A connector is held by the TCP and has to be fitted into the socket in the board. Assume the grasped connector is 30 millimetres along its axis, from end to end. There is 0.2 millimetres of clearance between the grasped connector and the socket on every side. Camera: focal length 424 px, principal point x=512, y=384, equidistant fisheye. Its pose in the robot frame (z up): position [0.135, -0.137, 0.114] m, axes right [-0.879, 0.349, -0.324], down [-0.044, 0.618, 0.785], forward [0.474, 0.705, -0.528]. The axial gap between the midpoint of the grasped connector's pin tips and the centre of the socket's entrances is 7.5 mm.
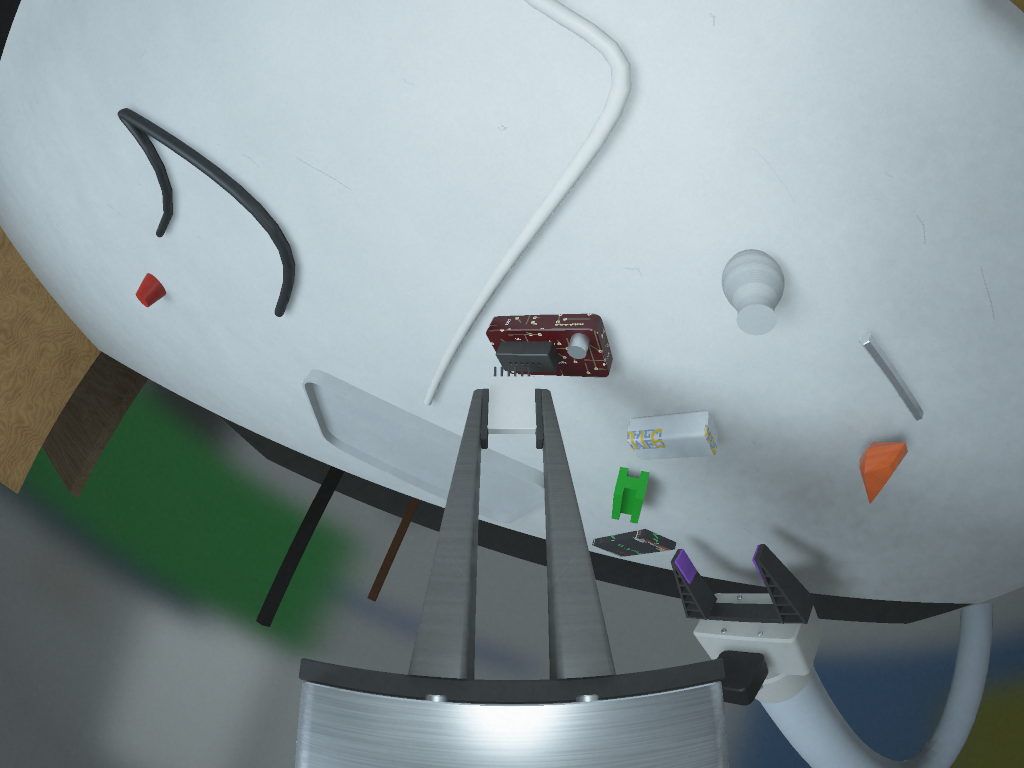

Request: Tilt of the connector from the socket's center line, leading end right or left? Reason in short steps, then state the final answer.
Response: Leading end at x=511, y=367
20 mm back along its center line: x=511, y=408
If it were straight, that would be at x=493, y=410
The difference has a component of 16.1 px right
At about 2.83 px/mm, that's 16.1 / 2.83 = 5.7 mm
Its rear end leans asin(5.7 / 20) = 17° that way, so its leading end points left
Answer: Left
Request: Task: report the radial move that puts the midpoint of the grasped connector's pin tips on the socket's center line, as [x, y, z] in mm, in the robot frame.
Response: [-0.5, 6.5, 0.0]
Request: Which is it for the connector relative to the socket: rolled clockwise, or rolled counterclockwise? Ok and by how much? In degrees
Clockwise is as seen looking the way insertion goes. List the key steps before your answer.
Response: Across its leading end, its midline runs from x=494, y=367 to x=529, y=367
Matched to the socket, that would run from x=495, y=371 to x=528, y=363
So it's rolled about 20° clockwise
Answer: 20° clockwise
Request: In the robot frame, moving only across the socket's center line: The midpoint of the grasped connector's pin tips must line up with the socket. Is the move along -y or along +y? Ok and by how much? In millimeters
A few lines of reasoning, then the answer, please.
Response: Move right ≈ 4.1 mm, along [-0.83, 0.56, 0.00]
Move farther from the camera ≈ 5.1 mm, along [0.56, 0.83, 0.00]
y: 4.1 × 0.56 + 5.1 × 0.83 = 6.5 mm
Answer: 6.5 mm +y
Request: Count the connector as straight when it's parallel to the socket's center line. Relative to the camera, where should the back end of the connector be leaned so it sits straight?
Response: Away from the camera
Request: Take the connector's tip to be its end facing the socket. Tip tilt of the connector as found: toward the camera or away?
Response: As found, the tip is tilted 12° away from the camera.
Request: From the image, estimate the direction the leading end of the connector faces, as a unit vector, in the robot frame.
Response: [0.35, 0.01, -0.94]
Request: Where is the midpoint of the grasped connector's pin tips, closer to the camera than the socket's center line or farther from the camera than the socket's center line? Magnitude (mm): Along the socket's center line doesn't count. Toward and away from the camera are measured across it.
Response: 5.1 mm closer
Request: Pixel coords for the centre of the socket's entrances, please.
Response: x=524, y=363
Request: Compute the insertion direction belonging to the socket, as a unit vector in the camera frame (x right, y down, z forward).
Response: [0.32, -0.78, 0.53]
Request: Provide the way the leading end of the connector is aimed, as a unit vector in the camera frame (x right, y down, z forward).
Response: [0.00, -0.75, 0.67]
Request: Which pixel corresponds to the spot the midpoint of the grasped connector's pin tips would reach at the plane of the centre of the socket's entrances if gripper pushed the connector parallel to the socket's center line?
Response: x=518, y=352
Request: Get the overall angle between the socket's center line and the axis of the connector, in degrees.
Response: 20
